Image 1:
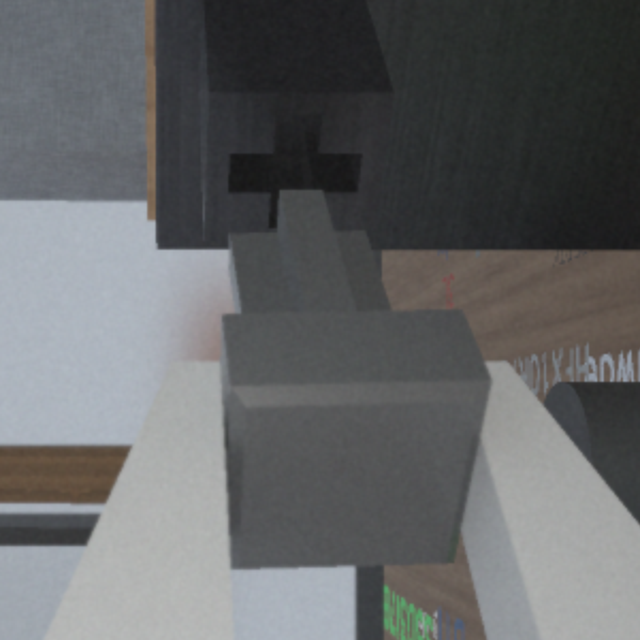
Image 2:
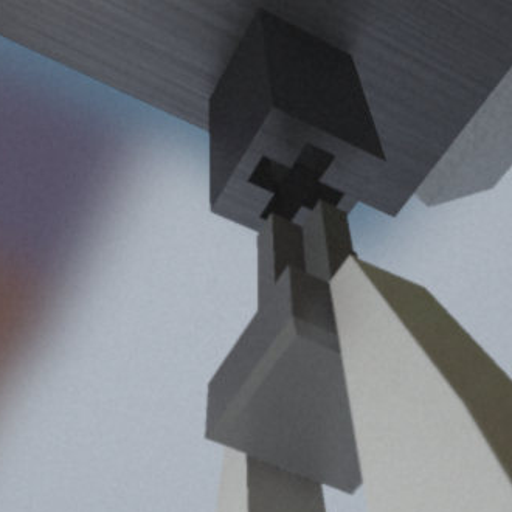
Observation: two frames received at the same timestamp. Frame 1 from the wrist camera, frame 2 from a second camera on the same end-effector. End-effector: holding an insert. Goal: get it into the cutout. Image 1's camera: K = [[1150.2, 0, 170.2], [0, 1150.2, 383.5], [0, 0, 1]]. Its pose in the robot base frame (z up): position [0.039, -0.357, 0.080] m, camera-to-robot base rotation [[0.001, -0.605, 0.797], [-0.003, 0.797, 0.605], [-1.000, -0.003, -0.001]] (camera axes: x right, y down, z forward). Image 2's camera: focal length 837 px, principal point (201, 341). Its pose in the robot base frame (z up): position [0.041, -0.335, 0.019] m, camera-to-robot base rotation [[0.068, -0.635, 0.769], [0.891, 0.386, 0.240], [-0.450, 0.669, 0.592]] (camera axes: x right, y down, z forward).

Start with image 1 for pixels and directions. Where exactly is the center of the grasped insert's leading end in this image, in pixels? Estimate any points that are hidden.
(296, 250)
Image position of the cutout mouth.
(294, 173)
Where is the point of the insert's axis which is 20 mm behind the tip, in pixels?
(326, 380)
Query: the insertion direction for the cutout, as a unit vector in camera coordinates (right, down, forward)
[0.00, -0.66, 0.75]
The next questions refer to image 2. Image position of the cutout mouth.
(296, 187)
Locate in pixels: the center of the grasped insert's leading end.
(307, 244)
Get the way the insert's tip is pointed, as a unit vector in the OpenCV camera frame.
[0.05, -0.62, 0.79]
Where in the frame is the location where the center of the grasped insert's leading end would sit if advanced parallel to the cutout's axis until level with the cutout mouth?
(299, 193)
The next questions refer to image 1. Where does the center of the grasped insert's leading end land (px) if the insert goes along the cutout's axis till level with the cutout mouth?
(286, 180)
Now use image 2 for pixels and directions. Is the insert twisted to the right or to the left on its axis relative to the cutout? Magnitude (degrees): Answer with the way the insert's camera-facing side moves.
0°
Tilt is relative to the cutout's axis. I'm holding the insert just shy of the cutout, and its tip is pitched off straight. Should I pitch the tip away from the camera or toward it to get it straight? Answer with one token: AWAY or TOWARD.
TOWARD
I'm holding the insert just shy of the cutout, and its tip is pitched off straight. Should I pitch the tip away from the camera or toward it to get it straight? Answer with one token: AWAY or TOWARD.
TOWARD
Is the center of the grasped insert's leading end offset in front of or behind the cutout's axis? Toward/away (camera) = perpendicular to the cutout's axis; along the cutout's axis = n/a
Behind
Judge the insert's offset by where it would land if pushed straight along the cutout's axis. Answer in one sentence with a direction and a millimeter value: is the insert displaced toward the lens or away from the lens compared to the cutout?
It is displaced 1.1 mm away from the lens.
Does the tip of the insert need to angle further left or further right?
Further left
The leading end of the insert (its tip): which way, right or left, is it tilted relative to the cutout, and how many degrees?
Right, 2°
